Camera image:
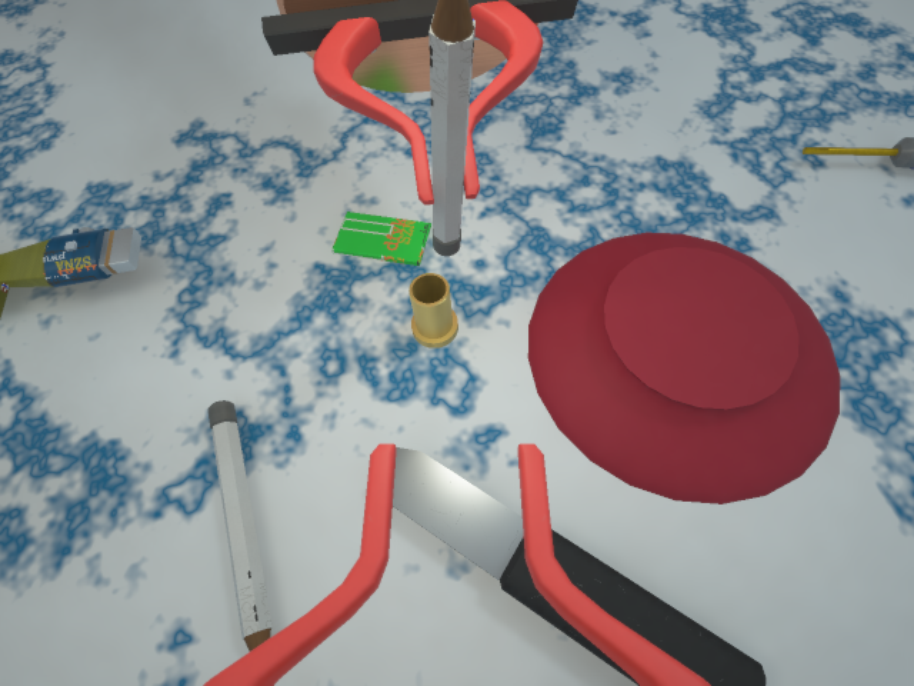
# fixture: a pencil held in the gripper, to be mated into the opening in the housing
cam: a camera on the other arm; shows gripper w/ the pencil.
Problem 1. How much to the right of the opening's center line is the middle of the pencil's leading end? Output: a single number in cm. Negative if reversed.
0.78

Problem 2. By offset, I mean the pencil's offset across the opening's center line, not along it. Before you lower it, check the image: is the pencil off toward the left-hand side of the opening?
No

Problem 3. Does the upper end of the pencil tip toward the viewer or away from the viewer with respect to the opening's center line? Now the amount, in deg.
Toward, 9 degrees

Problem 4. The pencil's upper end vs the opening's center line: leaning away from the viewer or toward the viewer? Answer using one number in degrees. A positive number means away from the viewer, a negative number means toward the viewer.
-9

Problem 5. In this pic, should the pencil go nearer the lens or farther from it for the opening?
Nearer

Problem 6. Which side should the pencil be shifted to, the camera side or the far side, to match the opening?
The camera side, 3.3 mm.

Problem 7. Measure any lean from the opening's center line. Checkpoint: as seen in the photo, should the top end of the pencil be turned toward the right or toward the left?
left

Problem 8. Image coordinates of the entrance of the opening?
[429, 289]

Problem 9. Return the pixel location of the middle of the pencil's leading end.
[446, 245]

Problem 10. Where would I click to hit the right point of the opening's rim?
[446, 286]

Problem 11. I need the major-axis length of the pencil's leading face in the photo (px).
22 px

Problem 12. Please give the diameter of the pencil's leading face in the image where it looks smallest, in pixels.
19 px

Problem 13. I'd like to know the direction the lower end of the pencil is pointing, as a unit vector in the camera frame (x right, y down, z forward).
[-0.03, 0.33, 0.94]

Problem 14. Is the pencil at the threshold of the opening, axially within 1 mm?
No

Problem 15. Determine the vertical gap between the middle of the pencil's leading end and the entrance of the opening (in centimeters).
1.90 cm

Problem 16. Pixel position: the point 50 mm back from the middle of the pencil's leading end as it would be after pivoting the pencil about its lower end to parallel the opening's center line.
[434, 114]

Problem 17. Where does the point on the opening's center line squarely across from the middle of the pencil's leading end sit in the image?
[424, 256]

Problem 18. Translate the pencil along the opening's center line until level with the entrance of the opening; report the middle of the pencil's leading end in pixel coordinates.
[449, 279]
